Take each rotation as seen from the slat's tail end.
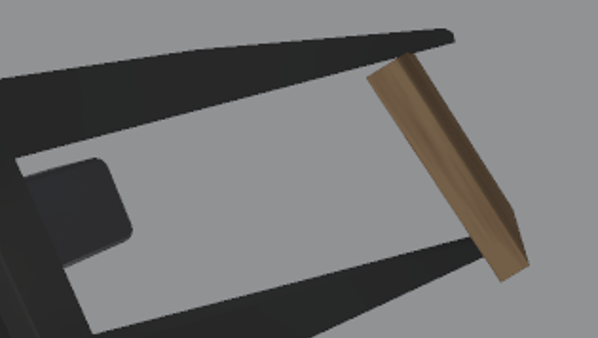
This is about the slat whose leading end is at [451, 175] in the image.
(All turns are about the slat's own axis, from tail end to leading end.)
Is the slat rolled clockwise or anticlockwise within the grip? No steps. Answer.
Clockwise
